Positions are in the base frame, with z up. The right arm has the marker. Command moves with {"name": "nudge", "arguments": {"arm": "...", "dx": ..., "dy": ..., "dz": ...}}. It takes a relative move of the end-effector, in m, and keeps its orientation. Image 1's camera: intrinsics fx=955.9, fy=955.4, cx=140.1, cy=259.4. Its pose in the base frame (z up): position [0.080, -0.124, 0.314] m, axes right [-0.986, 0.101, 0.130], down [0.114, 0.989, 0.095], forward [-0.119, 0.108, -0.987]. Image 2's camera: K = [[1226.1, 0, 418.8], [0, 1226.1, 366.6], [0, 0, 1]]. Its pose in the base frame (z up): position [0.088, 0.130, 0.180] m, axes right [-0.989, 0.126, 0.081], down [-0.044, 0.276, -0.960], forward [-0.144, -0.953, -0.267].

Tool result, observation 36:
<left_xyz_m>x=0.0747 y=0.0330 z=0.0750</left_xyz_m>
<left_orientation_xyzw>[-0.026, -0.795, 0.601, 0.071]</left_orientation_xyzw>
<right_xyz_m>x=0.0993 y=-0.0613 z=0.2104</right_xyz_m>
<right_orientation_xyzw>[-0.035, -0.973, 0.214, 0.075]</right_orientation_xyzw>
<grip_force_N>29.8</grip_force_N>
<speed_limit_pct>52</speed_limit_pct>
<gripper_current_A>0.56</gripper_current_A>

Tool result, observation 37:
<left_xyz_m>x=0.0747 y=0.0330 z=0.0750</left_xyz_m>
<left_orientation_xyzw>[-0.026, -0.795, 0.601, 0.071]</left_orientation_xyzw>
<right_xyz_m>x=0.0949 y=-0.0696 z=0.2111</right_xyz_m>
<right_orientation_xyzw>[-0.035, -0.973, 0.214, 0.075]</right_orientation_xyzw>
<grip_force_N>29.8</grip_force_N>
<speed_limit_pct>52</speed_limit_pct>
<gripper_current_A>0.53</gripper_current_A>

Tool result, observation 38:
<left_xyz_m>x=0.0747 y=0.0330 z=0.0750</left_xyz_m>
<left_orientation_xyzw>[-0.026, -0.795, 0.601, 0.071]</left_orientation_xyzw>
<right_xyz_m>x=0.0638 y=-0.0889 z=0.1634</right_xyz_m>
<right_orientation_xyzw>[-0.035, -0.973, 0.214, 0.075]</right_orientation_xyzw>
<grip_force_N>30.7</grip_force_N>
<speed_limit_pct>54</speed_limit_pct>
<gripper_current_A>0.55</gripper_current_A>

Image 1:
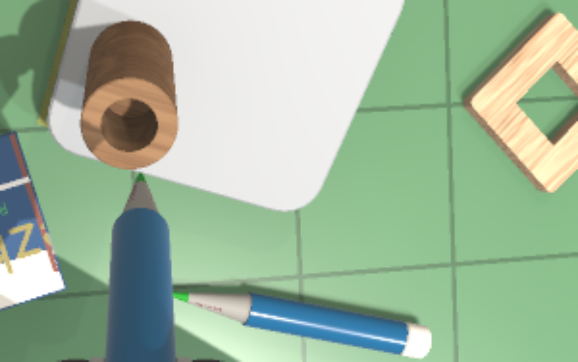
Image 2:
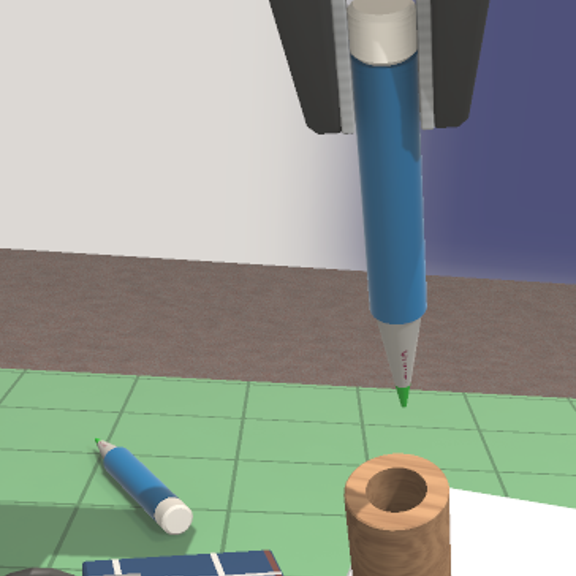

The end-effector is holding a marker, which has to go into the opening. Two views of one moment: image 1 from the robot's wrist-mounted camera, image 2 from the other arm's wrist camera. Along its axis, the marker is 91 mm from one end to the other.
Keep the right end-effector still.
{"name": "nudge", "arguments": {"arm": "right", "dx": 0.0000, "dy": 0.0000, "dz": 0.0000}}
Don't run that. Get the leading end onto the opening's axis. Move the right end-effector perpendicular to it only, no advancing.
{"name": "nudge", "arguments": {"arm": "right", "dx": 0.0028, "dy": -0.0010, "dz": 0.0000}}
